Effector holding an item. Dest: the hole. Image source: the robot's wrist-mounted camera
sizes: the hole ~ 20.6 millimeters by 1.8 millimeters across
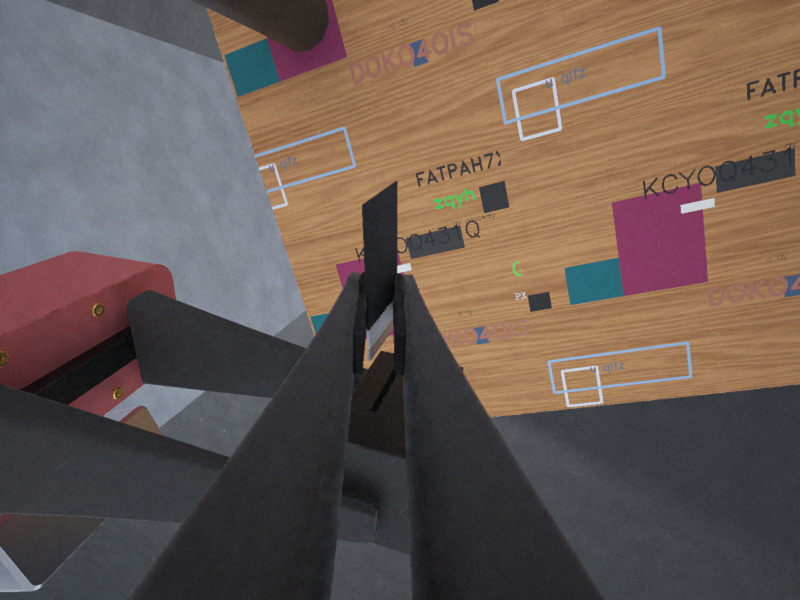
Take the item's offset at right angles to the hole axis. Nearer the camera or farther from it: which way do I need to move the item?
Nearer the camera.

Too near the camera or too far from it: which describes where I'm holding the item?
Too far from it.

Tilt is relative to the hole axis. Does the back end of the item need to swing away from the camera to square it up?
Yes

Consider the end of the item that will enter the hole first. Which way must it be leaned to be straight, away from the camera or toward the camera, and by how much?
Toward the camera, 7.0°

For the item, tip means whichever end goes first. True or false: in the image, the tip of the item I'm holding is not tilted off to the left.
True

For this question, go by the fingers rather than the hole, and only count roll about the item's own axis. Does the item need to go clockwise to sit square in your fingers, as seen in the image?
No

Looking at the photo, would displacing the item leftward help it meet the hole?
No

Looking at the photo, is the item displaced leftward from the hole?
Yes

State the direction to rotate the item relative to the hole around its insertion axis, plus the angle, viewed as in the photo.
counterclockwise, 4.7°
